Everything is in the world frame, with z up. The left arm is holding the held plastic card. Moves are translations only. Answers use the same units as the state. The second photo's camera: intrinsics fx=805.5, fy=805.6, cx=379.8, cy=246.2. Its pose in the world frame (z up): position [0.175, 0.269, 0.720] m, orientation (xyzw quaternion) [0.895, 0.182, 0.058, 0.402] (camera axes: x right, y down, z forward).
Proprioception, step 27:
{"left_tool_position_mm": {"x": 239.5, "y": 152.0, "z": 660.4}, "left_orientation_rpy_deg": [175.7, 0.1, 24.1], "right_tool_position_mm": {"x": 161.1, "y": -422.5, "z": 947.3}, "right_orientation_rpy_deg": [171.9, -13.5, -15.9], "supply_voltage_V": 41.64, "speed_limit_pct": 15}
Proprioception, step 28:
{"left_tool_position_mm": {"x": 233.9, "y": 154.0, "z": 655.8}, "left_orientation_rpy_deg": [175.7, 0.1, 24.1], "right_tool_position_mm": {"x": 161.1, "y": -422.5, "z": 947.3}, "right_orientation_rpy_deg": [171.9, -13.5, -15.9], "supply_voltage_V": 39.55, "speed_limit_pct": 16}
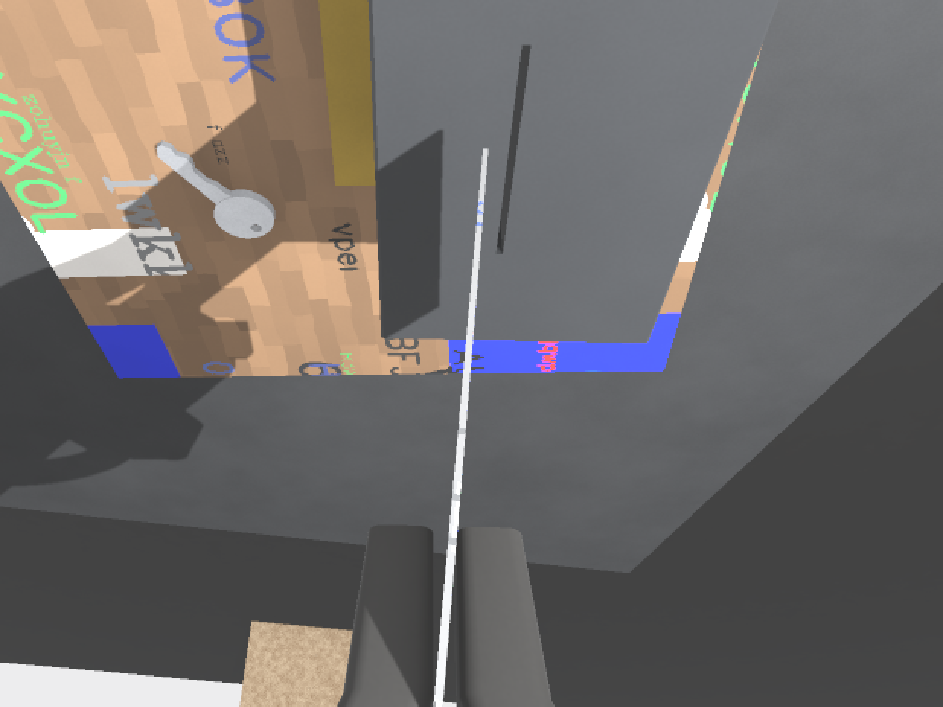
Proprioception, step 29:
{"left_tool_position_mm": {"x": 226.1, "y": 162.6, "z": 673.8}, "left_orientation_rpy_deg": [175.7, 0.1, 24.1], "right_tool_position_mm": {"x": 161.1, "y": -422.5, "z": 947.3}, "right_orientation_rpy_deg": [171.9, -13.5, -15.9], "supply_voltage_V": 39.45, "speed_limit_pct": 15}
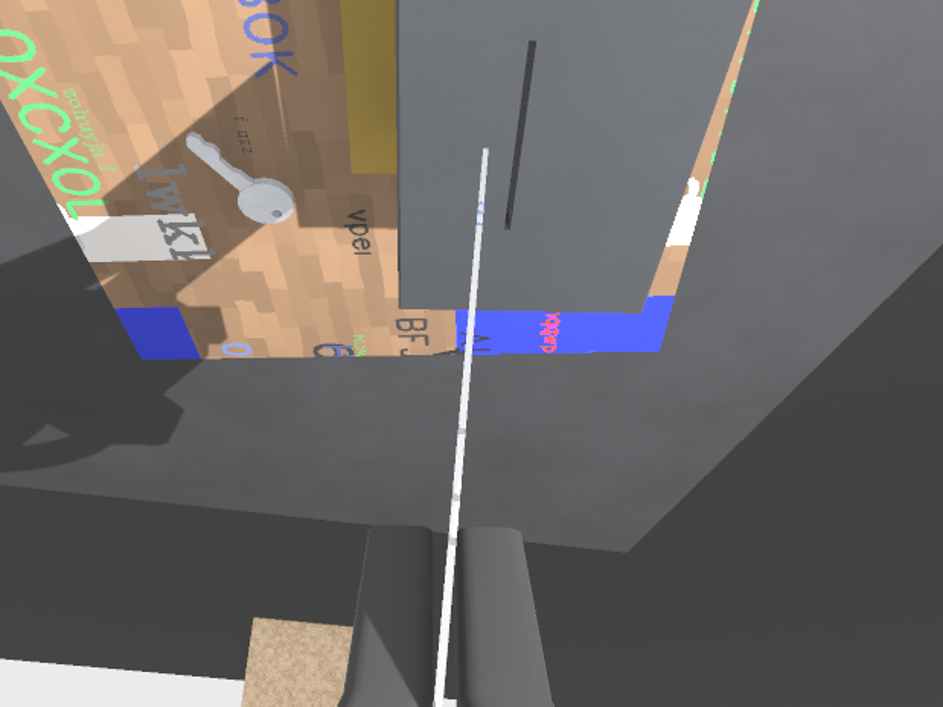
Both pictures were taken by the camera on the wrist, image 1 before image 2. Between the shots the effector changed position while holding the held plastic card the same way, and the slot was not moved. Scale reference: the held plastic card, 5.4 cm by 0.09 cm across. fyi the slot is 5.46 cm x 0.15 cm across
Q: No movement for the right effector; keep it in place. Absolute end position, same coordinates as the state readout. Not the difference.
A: {"x": 161.1, "y": -422.5, "z": 947.3}

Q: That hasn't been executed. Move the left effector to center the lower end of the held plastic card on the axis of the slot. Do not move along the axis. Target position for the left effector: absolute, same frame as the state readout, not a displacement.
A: {"x": 235.5, "y": 166.6, "z": 673.8}

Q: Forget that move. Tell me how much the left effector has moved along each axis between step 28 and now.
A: {"x": -7.8, "y": 8.6, "z": 18.0}

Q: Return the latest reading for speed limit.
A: 15%

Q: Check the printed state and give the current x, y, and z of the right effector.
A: {"x": 161.1, "y": -422.5, "z": 947.3}
